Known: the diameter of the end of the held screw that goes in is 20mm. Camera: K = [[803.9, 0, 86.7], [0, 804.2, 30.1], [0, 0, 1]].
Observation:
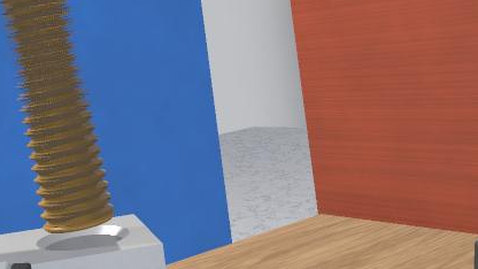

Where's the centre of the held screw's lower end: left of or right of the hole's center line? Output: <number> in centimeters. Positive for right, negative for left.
-0.04
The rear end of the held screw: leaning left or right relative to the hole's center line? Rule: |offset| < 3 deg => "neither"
left
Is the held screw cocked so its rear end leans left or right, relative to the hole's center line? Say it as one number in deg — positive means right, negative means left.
-4.4
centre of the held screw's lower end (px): [79, 223]
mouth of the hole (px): [82, 237]
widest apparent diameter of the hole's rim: 79 px
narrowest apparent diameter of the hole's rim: 19 px
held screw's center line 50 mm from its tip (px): [42, 40]
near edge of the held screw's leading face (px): [80, 230]
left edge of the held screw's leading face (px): [46, 230]
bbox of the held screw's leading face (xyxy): [46, 213, 112, 233]
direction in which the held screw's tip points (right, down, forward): [0.20, 0.98, -0.02]
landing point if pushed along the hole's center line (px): [81, 239]
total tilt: 4.4 deg
